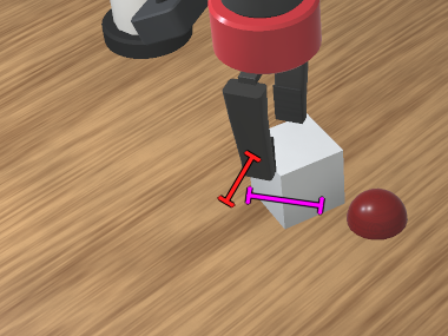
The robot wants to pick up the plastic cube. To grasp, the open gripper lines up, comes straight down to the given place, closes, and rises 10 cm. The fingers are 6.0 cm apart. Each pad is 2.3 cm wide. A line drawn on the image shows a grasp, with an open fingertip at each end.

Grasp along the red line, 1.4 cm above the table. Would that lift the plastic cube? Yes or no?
No
